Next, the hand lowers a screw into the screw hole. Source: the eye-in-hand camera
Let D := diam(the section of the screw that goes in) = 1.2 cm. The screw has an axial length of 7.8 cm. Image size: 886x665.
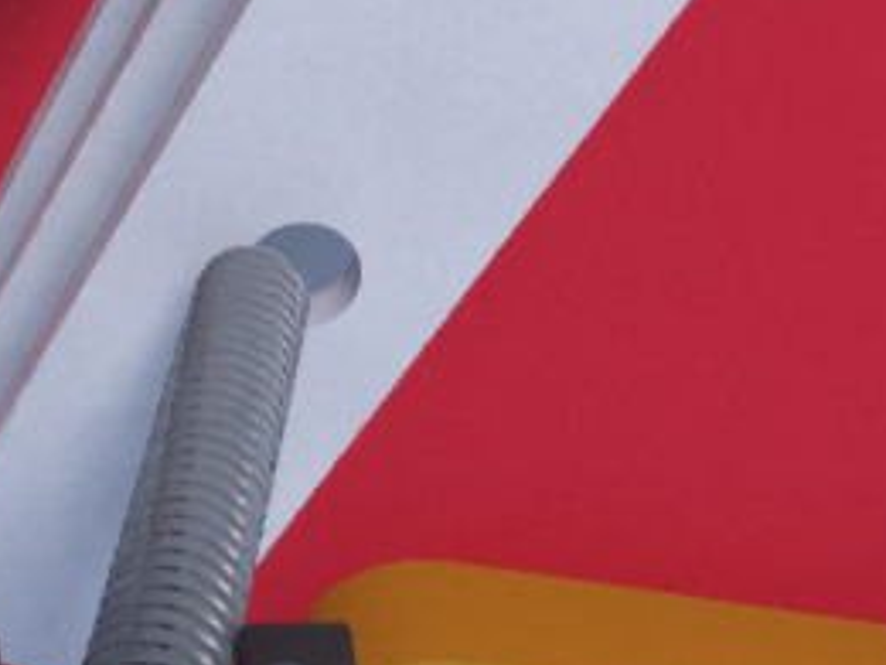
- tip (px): [252, 296]
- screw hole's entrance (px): [301, 277]
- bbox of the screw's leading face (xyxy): [197, 243, 309, 346]
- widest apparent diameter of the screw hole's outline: 122 px
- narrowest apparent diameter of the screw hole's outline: 105 px
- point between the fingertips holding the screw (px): [118, 656]
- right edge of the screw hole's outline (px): [361, 268]
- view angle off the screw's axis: 30 deg
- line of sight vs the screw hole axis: 34 deg
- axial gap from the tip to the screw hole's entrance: 4.0 mm
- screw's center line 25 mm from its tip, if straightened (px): [270, 454]
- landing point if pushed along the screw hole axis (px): [250, 273]
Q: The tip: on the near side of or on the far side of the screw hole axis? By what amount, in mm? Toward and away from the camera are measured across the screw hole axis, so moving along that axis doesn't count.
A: 1.2 mm to the near side
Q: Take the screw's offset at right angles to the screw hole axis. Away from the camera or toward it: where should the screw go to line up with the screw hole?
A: Away from it
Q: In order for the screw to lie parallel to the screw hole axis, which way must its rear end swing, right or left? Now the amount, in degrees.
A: 11 deg right
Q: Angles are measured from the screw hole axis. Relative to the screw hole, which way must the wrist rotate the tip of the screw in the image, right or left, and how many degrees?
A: Left, 11 degrees
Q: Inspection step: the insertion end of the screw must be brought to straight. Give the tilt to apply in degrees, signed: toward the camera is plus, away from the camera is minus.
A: 6°
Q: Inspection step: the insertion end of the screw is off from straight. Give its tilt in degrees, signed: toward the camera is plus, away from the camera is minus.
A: -6°
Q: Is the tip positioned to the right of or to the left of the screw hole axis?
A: left
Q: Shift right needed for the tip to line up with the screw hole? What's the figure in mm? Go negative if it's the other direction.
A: +5.2
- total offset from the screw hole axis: 5.3 mm
